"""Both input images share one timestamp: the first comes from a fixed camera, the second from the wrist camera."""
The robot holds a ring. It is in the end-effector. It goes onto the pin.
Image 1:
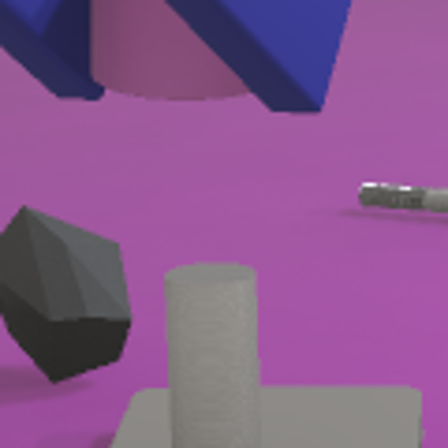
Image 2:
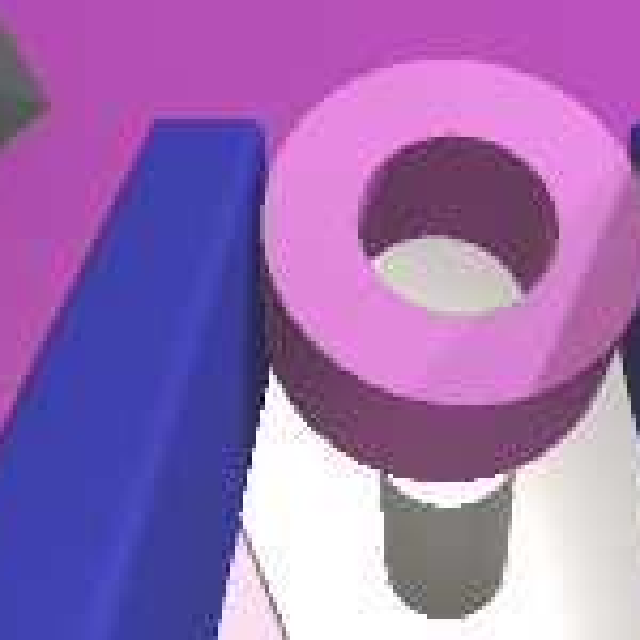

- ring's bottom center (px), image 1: (185, 74)
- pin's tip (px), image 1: (210, 273)
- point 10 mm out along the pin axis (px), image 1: (207, 211)
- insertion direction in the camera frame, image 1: [0.05, 0.95, 0.31]
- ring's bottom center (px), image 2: (438, 317)
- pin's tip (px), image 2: (446, 437)
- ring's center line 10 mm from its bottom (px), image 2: (449, 262)
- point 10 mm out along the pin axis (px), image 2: (447, 393)
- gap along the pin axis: 32.2 mm
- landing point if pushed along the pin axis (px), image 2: (438, 472)
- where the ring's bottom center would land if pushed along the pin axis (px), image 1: (193, 278)

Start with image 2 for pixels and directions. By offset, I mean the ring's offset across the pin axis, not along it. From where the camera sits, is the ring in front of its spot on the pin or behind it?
in front

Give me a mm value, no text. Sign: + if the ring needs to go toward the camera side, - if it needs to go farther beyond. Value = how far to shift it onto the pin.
-3.8

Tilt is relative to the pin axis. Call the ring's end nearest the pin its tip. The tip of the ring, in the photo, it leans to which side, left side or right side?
left

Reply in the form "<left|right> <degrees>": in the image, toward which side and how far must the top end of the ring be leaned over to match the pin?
left 5

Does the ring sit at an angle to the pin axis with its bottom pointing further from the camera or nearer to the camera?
further

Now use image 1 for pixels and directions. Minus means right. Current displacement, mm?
2.6 mm

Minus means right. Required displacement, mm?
-2.6 mm
